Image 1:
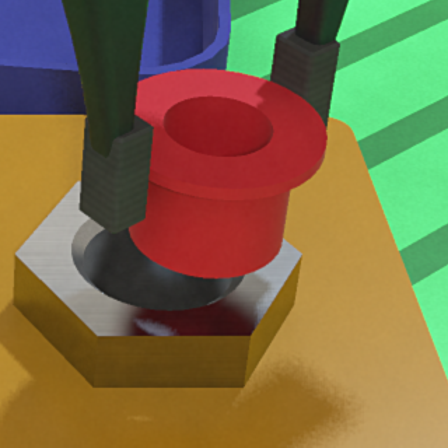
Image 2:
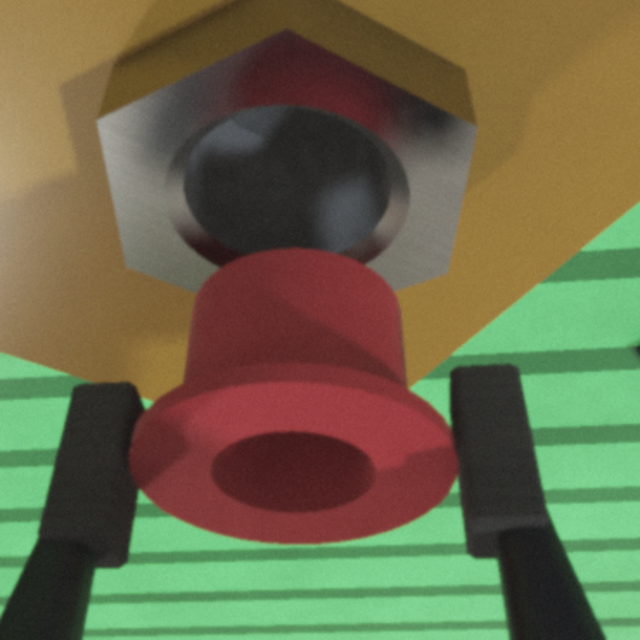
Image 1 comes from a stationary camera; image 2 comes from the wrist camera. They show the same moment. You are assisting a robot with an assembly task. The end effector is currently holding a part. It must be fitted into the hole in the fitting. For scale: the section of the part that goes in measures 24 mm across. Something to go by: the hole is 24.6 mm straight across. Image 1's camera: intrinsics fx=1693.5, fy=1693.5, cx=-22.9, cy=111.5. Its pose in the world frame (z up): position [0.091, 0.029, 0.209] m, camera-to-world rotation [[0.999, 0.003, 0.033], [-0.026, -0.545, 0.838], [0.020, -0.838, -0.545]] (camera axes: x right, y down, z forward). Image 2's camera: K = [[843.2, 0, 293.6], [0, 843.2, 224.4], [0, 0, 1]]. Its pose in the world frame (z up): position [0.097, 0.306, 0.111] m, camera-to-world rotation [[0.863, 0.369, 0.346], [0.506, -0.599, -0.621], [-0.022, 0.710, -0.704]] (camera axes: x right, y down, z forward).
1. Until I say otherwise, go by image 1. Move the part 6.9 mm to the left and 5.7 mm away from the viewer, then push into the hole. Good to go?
Yes. It's already straight, so go ahead.
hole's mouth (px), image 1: (159, 253)
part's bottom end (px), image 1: (205, 229)
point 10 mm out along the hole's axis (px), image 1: (164, 204)
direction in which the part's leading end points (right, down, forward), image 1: [-0.02, 0.84, 0.55]
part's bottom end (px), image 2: (296, 319)
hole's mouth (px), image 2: (286, 203)
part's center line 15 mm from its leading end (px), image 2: (294, 434)
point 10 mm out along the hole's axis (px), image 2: (284, 267)
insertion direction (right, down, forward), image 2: [0.02, -0.71, 0.70]
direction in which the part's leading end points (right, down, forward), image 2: [0.02, -0.71, 0.70]
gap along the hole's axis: 10.1 mm
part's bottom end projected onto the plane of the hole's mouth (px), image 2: (298, 254)
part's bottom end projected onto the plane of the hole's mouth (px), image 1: (199, 280)
